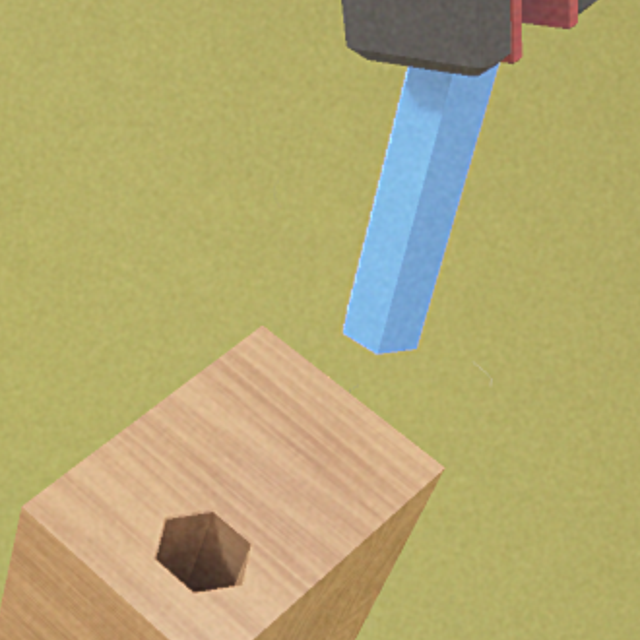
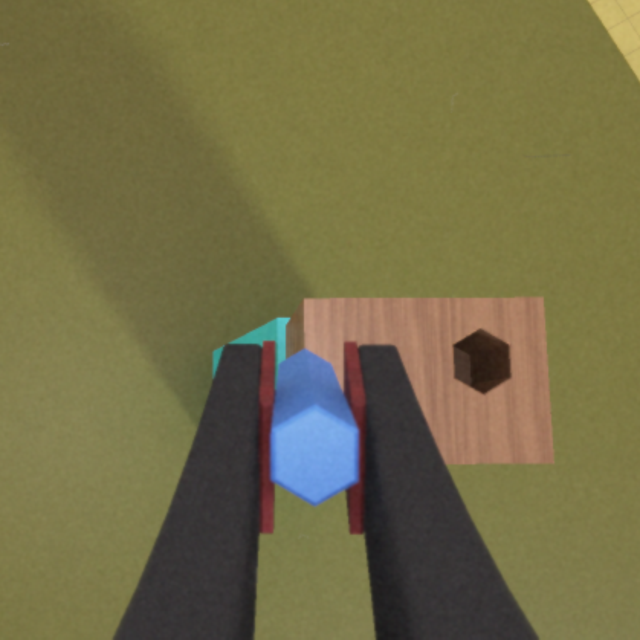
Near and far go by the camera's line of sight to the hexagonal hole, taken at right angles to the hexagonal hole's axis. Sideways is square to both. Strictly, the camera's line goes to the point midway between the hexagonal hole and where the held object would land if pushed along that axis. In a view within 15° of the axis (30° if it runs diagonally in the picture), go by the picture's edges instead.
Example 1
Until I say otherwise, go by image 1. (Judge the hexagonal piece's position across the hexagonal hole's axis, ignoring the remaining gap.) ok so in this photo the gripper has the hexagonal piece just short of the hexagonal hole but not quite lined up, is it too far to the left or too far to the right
too far to the right

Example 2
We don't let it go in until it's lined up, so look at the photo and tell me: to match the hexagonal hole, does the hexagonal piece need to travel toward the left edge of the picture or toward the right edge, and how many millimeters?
Toward the left edge, 9.8 mm

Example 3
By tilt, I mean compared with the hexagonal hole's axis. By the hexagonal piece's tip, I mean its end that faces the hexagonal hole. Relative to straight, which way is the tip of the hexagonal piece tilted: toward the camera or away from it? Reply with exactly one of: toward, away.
toward

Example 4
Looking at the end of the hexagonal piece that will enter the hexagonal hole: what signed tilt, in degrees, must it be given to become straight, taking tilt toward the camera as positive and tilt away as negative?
-6.6°

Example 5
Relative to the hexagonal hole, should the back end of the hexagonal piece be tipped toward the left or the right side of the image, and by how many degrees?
Toward the right side, 6.1 degrees

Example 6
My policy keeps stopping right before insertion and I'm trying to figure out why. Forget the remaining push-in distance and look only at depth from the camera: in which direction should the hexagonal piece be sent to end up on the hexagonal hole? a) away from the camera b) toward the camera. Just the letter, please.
b

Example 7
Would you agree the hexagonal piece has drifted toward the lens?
No
